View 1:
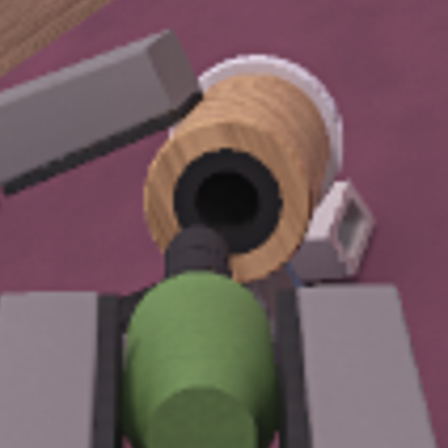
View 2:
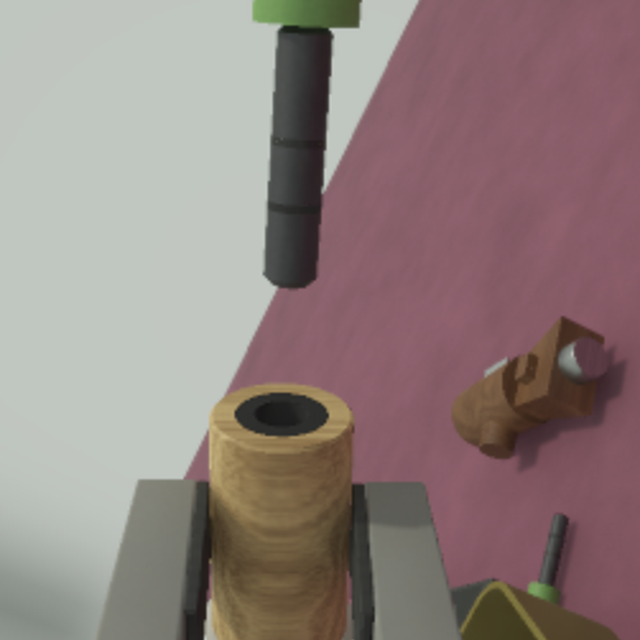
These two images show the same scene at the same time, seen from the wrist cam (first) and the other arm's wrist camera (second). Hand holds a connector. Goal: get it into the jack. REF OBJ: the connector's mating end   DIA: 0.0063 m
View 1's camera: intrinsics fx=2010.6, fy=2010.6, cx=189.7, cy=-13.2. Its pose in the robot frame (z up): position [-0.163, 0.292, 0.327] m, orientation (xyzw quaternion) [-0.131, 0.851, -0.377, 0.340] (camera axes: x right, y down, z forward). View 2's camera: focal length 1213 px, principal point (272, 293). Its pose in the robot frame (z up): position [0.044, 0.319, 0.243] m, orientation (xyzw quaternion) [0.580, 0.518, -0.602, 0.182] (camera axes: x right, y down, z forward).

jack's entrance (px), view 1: (227, 202)
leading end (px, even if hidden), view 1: (197, 255)
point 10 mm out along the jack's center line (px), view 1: (216, 224)
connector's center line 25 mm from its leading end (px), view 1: (199, 326)
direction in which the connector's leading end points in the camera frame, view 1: [0.00, -0.11, 0.99]
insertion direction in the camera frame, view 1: [0.13, -0.11, 0.99]
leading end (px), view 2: (289, 284)
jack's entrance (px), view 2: (281, 414)
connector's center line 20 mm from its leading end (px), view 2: (300, 113)
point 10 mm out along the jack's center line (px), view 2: (282, 340)
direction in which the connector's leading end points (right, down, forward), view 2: [-0.06, 0.96, 0.26]
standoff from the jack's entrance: 18 mm
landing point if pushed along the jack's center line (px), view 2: (287, 419)
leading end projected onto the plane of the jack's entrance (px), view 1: (218, 214)
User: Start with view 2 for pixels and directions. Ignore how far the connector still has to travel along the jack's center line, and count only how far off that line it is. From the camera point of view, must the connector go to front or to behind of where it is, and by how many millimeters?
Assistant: To behind, 1 mm
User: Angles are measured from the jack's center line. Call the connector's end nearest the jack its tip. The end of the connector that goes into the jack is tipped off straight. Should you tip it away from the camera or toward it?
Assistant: away
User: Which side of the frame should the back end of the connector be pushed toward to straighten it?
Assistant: Left
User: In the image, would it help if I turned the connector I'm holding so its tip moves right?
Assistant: Yes
